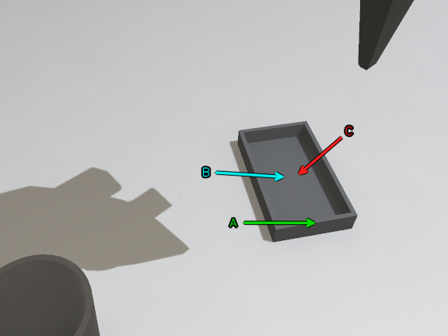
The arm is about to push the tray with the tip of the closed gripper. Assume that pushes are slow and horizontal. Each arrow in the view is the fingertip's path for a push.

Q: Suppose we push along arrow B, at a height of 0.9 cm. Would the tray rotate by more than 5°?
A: No.
